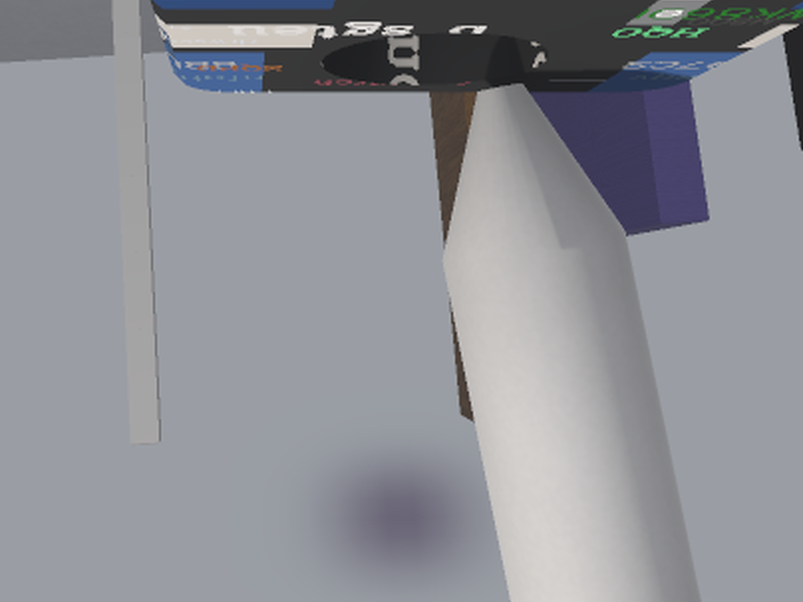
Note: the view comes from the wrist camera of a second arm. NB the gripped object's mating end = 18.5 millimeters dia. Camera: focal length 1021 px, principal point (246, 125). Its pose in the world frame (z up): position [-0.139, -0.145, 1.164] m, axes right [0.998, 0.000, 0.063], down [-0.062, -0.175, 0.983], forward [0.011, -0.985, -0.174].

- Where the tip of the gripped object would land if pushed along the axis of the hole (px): (499, 75)
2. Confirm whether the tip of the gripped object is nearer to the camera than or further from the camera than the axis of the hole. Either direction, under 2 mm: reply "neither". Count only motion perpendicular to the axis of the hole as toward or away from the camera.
Further
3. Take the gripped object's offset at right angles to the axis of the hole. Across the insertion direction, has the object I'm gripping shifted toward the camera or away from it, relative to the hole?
It has shifted away from the camera.
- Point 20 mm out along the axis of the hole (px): (439, 267)
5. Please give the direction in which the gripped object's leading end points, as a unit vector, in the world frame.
[-0.13, 0.14, -0.98]
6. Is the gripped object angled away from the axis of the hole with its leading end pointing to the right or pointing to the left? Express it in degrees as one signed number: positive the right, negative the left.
-9
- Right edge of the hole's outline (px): (548, 56)
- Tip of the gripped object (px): (499, 87)
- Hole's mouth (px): (432, 61)
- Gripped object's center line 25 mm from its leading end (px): (547, 325)
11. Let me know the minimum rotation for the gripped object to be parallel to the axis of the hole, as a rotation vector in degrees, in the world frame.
[-8, -11, -1]
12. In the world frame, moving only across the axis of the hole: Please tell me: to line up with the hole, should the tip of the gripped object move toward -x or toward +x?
-x
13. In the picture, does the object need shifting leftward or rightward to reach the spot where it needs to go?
It needs shifting leftward.
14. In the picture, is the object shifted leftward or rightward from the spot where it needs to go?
It's shifted rightward.
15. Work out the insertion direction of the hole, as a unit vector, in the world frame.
[0.06, 0.01, -1.00]
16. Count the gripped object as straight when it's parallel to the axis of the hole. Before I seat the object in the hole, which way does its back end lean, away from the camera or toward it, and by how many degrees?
Away from the camera, by 10 degrees.
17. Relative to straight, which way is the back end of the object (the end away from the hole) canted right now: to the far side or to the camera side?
Far side
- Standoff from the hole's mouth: 1 mm
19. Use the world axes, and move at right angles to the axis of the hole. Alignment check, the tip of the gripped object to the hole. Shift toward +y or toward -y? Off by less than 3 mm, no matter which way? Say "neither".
+y
